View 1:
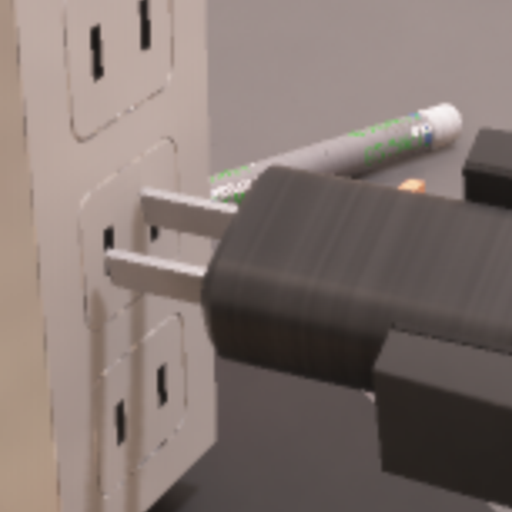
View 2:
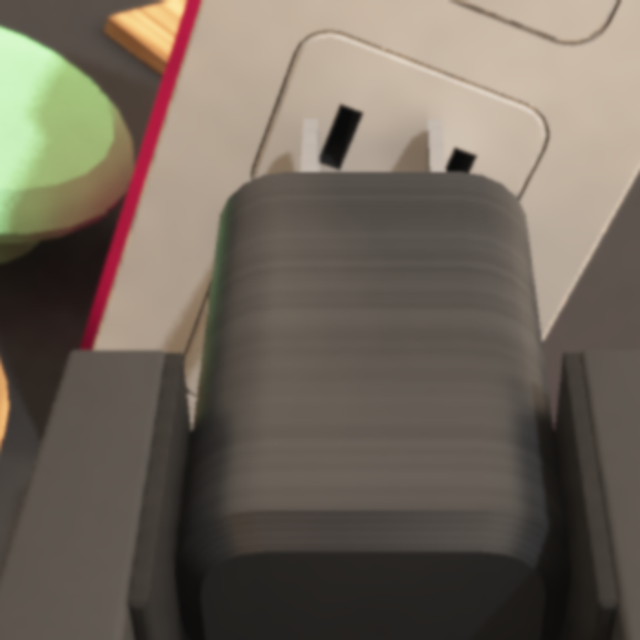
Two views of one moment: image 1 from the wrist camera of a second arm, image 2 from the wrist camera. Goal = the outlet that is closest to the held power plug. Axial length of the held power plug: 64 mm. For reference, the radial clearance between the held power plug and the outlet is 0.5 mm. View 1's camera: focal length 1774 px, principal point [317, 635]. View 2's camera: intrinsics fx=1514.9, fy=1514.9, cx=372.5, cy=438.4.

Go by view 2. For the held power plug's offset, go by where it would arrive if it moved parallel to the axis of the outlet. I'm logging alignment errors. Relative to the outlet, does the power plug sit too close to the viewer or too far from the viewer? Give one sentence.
It sits too close to the viewer.
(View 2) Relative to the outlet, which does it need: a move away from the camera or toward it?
away
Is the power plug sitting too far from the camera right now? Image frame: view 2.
No
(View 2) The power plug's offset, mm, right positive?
-2.7 mm
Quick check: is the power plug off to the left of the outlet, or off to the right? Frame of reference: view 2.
It's off to the left.
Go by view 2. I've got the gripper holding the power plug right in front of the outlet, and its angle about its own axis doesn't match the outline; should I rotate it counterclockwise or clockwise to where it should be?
Rotate it 20° clockwise.
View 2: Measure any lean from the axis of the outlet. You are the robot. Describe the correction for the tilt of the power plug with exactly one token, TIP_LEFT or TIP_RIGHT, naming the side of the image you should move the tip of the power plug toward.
TIP_RIGHT
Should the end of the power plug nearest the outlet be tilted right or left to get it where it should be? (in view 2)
right
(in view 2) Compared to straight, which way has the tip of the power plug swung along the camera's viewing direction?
Toward the camera
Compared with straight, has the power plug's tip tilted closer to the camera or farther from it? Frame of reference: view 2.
Closer to the camera.
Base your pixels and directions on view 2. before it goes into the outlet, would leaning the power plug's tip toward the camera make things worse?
yes
